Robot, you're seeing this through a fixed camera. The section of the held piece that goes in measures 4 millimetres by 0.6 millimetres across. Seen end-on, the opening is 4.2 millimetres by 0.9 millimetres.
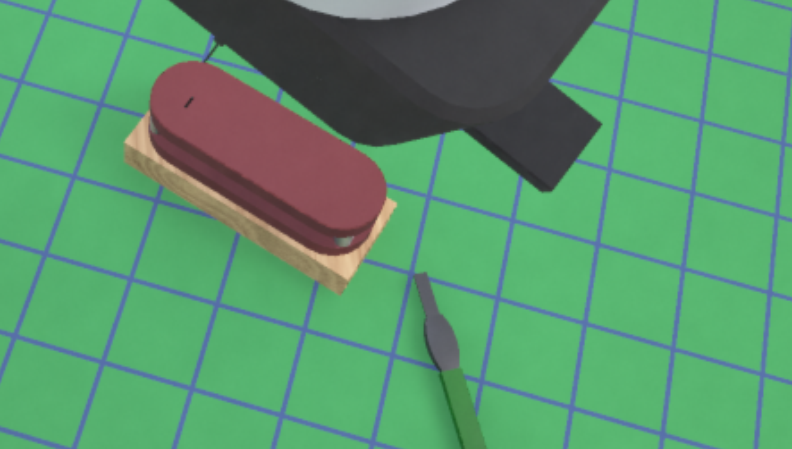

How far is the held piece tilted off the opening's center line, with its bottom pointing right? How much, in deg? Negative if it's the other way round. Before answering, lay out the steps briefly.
Bottom at x=208, y=57
10 mm back along its center line: x=218, y=42
If it were straight, that would be at x=210, y=36
The difference has a component of 8.8 px right
At about 4.02 px/mm, that's 8.8 / 4.02 = 2.2 mm
Its upper end leans asin(2.2 / 10) = 13° that way, so its bottom points left
Final answer: -13
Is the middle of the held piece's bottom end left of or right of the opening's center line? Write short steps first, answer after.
Bottom at x=208, y=57, opening at x=189, y=102
Gap along the axis ≈ 27.8 mm
Pushed straight in, it lands at x=202, y=109
Its miss has a component of 13.7 px right
Scale that way ≈ 3.6 px/mm
Offset = 13.7 / 3.6 = 3.8 mm
Final answer: Right
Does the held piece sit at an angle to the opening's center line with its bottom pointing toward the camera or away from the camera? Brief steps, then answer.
Bottom at x=208, y=57
10 mm back along its center line: x=218, y=42
If it were straight, that would be at x=210, y=36
The difference has a component of 4.5 px toward the camera
At about 3.44 px/mm, that's 4.5 / 3.44 = 1.3 mm
Its upper end leans asin(1.3 / 10) = 7° that way, so its bottom points away from the camera
Final answer: Away
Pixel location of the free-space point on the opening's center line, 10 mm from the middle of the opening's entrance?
x=190, y=84
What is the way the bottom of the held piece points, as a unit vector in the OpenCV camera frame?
[-0.26, 0.25, 0.93]
